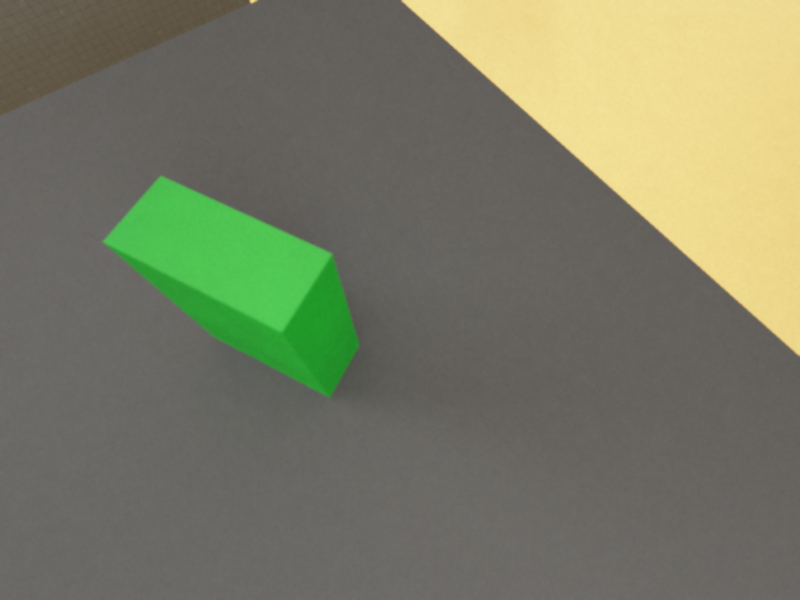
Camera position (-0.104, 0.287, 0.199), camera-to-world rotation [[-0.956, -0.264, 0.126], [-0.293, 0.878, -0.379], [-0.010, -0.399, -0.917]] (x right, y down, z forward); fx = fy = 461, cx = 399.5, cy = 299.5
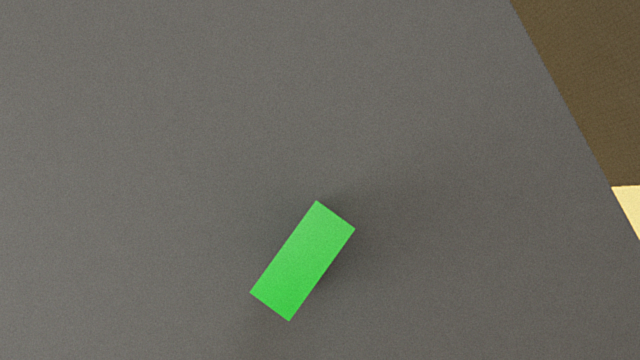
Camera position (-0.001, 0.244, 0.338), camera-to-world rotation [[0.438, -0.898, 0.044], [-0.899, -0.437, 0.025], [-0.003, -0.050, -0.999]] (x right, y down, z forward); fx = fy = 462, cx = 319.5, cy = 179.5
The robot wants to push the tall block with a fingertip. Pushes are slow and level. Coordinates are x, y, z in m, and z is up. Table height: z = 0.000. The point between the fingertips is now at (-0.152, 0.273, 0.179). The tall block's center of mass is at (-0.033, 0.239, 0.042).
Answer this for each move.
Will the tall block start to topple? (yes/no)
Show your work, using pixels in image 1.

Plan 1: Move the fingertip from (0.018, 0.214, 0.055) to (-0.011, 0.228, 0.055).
Center of mass: (259, 305)
Path: (152, 197) to (203, 247)
The push is 0.055 m up, and the edge of the base is 0.033 m past the center of mass.
Tipping takes table friction over about 0.6, and most tables have less.
Answer: no
